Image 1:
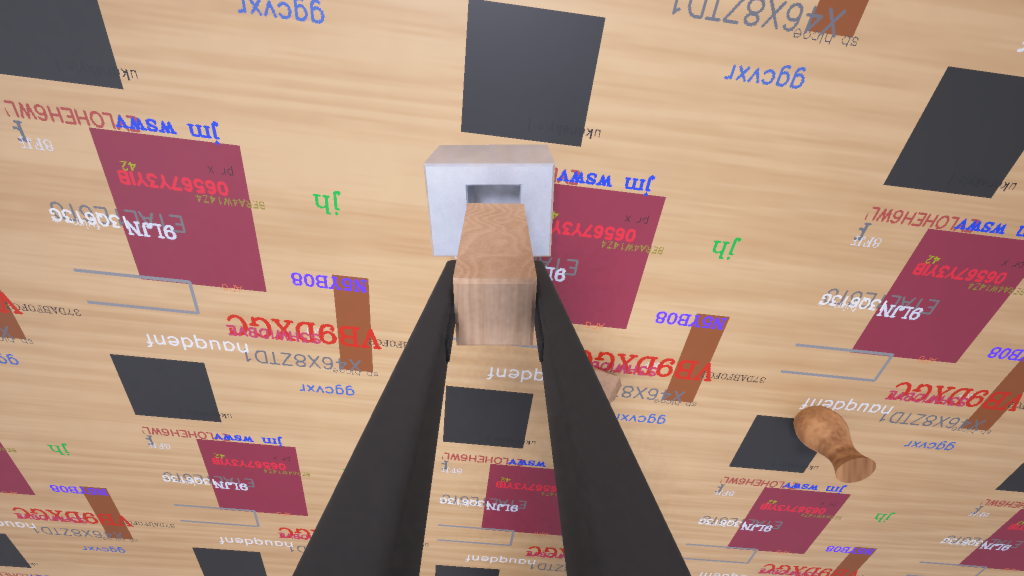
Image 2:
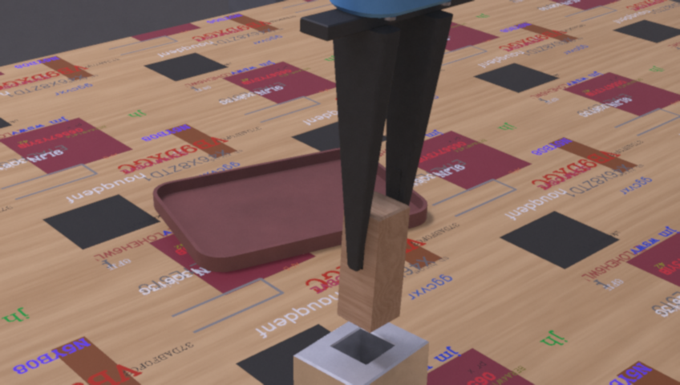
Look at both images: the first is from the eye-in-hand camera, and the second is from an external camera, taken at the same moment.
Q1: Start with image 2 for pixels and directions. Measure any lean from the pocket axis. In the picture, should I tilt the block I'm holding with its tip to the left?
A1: No
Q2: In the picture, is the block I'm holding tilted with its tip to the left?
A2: Yes
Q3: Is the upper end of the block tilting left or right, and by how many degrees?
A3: Right, 2 degrees
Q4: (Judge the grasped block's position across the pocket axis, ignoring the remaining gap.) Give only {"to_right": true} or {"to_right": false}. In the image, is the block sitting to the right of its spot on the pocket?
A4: {"to_right": true}
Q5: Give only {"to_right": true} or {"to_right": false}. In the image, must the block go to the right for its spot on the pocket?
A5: {"to_right": false}
